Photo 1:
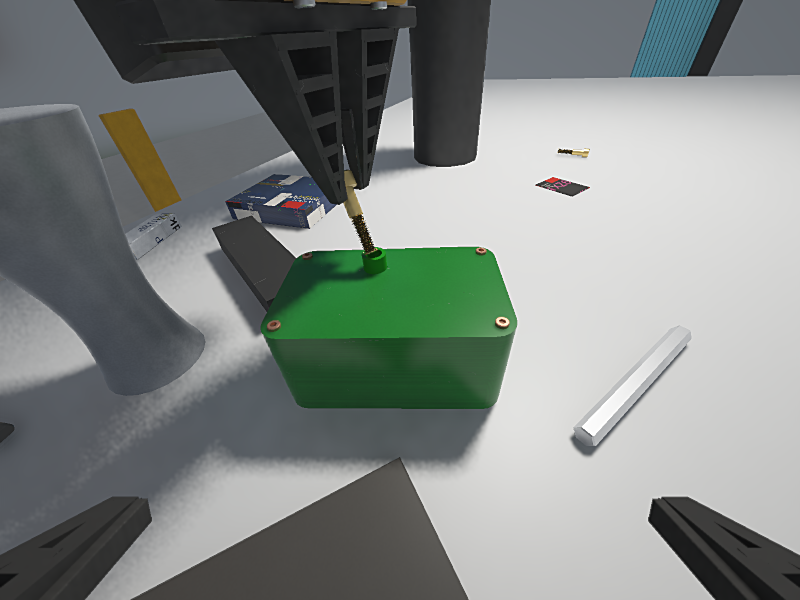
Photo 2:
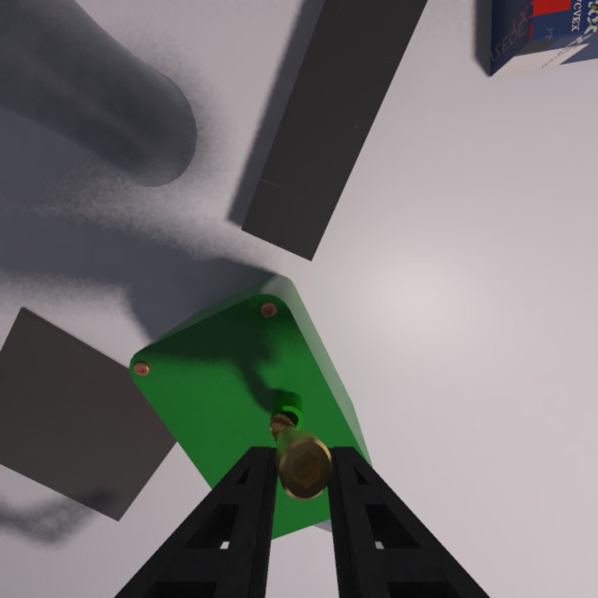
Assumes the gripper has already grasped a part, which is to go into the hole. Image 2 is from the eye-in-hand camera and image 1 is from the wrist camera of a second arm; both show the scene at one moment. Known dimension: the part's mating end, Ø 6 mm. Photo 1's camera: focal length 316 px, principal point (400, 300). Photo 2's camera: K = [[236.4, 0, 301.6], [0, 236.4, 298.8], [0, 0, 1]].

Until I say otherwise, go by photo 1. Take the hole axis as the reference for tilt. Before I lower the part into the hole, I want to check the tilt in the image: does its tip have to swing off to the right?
No
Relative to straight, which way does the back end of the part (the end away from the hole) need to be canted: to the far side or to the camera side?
Camera side
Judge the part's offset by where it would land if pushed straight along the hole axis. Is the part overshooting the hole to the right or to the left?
left
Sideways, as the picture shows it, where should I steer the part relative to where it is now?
Further right
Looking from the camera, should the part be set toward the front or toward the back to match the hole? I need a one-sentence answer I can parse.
It should be set toward the back.
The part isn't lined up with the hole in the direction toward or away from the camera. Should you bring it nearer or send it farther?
Farther
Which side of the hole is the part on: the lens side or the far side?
the lens side
